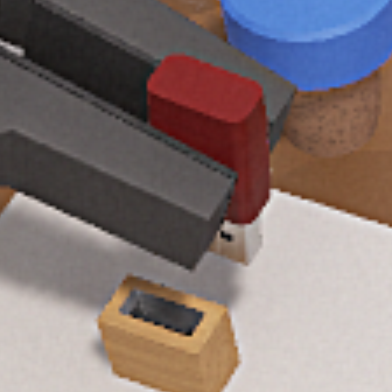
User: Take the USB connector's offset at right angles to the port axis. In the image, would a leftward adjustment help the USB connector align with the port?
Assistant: Yes
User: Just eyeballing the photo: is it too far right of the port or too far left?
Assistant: It's too far right.
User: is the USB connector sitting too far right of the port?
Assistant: yes
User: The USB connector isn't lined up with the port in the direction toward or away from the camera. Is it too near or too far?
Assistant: Too far
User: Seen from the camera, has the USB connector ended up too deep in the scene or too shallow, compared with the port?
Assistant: Too deep
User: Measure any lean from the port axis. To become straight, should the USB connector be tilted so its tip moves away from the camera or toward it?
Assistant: It should be tilted so its tip moves toward the camera.
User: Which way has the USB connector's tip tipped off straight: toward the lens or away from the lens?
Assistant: Away from the lens, by 2°.
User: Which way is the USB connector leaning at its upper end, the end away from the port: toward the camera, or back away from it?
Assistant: Toward the camera
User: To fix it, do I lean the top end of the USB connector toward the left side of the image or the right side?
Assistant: Left side
